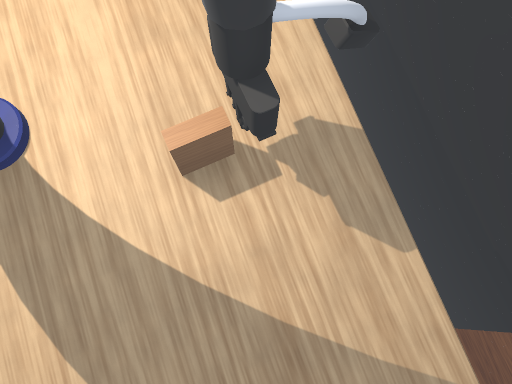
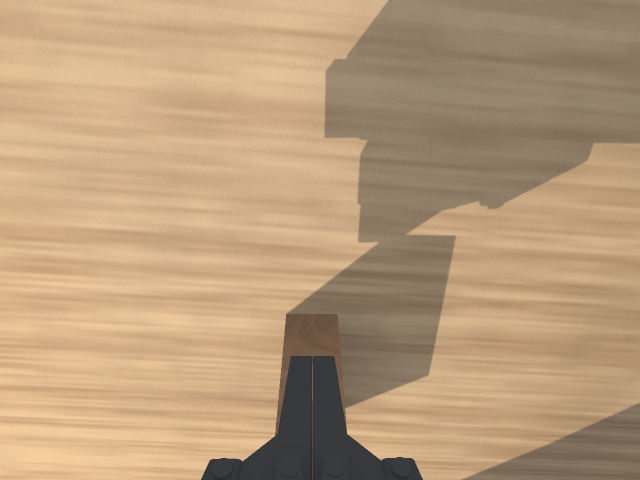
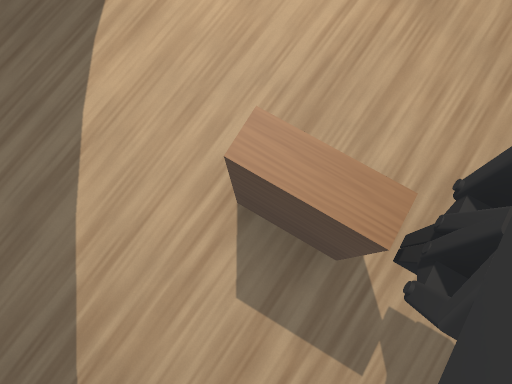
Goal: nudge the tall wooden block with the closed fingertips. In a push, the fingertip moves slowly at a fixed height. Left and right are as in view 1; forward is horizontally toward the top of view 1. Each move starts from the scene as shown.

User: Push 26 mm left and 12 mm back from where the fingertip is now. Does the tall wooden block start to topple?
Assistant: No.

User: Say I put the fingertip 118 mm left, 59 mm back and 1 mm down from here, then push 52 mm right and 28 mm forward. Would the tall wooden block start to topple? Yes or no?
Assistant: No
